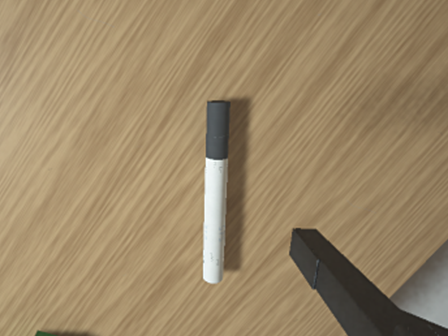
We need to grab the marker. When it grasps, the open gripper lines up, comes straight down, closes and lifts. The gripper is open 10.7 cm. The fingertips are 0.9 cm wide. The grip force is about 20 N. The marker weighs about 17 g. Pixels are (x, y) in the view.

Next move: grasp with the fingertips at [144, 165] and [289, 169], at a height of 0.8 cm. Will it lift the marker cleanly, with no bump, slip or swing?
Yes.
